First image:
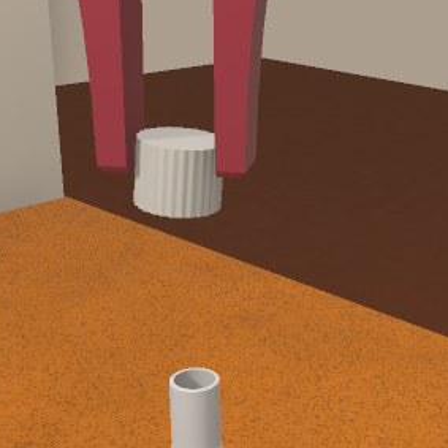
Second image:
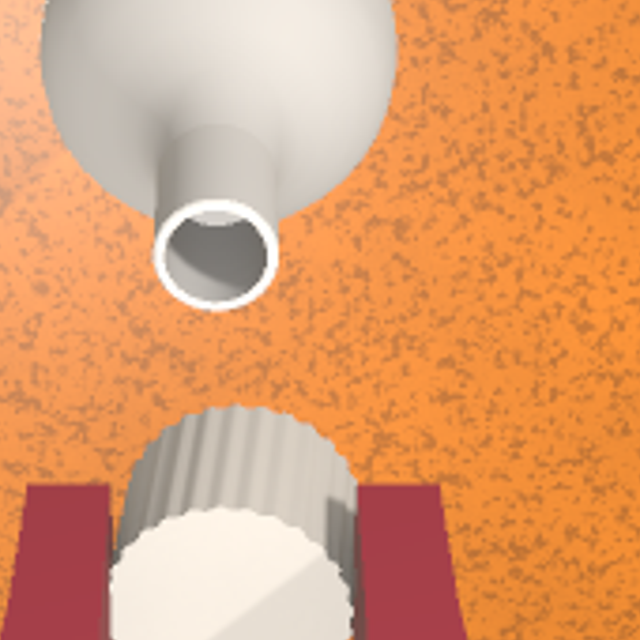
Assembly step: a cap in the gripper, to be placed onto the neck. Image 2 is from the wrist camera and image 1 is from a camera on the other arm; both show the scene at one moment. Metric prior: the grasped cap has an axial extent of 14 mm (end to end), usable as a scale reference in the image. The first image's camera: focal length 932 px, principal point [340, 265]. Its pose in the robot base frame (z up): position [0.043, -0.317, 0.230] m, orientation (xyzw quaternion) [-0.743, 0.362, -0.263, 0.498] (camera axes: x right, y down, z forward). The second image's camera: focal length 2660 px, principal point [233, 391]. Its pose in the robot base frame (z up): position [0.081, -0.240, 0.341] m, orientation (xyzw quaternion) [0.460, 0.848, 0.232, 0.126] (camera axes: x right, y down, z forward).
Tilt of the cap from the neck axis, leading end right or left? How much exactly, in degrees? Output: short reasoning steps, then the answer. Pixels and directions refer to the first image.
Leading end at [177, 203]
10 mm back along its center line: [180, 157]
If it were straight, that would be at [176, 157]
The difference has a component of 4.0 px right
At about 4.9 px/mm, that's 4.0 / 4.9 = 0.8 mm
Its back end leans asin(0.8 / 10) = 5° that way, so its leading end points left
=> left, 5 degrees

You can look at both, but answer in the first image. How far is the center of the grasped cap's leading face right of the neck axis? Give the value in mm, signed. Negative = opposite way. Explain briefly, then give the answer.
Leading end at [177, 203], neck at [194, 379]
Gap along the axis ≈ 41.8 mm
Pushed straight on, it lands at [183, 379]
Its miss has a component of 10.7 px left
Scale that way ≈ 4.46 px/mm
Offset = 10.7 / 4.46 = 2.4 mm
=> -2.4

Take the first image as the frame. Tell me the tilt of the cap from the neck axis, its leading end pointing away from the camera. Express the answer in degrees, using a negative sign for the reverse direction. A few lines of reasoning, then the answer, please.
If it were straight, the cap would be seen about 72° from end-on
It's seen about 71° from end-on
Its back end leans 72 - 71 = 1° toward the camera, so its leading end points away from the camera
=> 1

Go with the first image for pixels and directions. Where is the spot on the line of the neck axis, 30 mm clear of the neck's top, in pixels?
[190, 255]

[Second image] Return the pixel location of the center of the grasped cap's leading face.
[244, 505]

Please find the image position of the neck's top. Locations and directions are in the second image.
[216, 256]

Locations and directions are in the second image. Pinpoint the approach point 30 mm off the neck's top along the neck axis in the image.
[213, 429]

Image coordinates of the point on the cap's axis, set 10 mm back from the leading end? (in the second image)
[233, 579]

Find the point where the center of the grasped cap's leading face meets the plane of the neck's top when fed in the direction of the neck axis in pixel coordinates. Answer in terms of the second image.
[242, 253]

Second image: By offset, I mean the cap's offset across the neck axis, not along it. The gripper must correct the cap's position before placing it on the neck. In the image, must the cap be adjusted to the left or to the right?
To the left
